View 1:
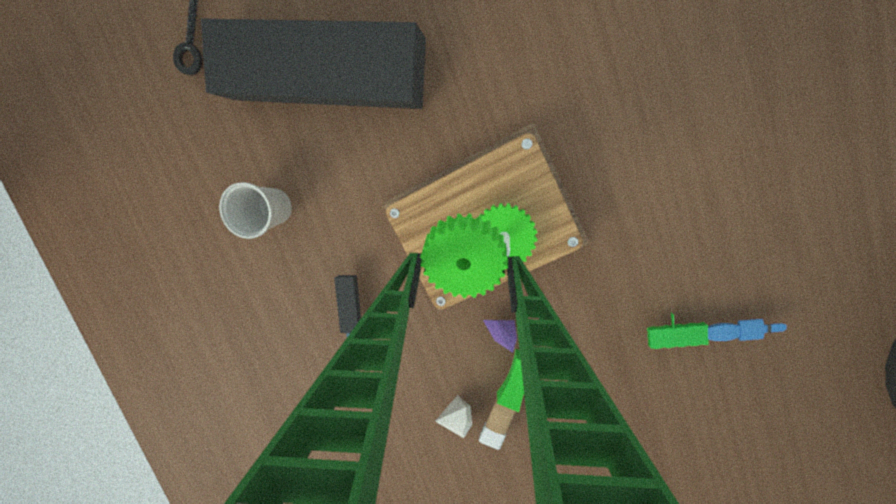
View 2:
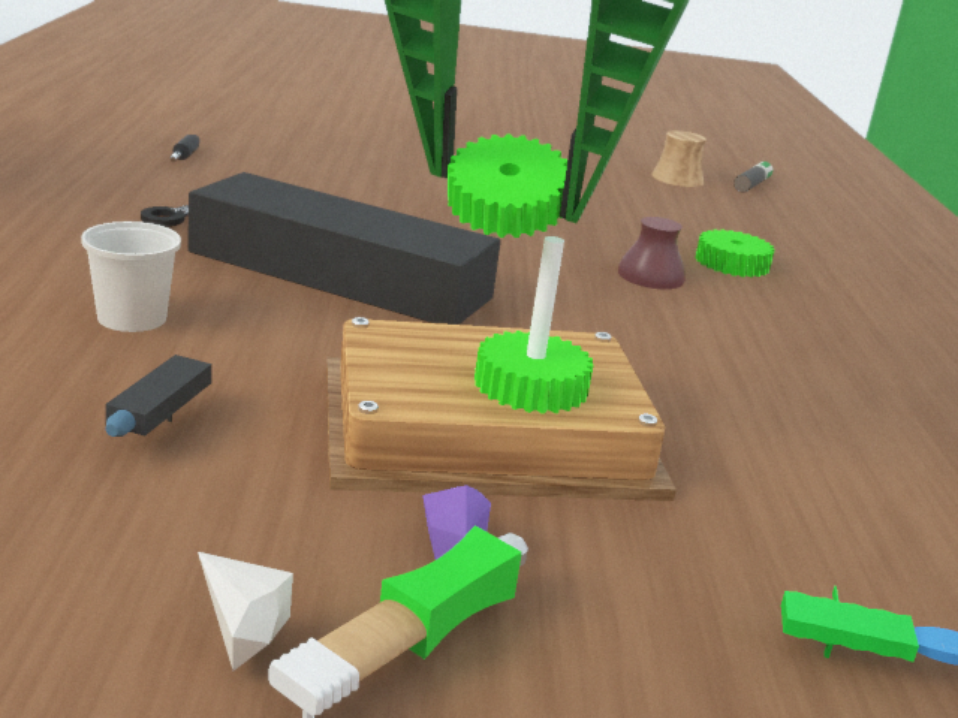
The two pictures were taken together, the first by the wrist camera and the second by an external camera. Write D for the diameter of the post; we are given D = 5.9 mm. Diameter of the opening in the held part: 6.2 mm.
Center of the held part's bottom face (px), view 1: (465, 250)
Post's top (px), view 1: (503, 251)
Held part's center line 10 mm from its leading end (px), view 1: (463, 263)
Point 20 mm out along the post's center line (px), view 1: (502, 262)
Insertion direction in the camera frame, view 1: [0.15, -0.21, 0.97]
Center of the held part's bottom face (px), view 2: (507, 199)
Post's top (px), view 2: (554, 239)
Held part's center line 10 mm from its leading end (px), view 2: (509, 171)
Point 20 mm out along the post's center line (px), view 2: (564, 174)
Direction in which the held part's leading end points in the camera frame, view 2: [-0.03, 0.70, 0.71]
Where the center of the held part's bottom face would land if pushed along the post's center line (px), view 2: (504, 225)
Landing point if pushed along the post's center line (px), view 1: (467, 246)
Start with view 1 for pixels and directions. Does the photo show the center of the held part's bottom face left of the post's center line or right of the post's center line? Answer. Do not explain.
Left
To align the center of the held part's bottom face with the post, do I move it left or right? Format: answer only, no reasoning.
Right
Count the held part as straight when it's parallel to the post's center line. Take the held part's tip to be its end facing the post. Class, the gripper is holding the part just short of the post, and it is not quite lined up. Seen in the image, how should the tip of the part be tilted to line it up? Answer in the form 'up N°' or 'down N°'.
down 21°
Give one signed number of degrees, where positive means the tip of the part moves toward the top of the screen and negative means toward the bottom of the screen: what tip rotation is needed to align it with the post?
-21
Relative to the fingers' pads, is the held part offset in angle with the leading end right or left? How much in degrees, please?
2° right
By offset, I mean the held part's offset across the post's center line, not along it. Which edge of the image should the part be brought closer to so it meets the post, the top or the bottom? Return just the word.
bottom
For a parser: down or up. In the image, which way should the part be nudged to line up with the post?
down
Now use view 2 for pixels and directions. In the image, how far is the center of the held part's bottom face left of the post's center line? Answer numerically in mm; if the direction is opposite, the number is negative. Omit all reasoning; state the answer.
+15.4
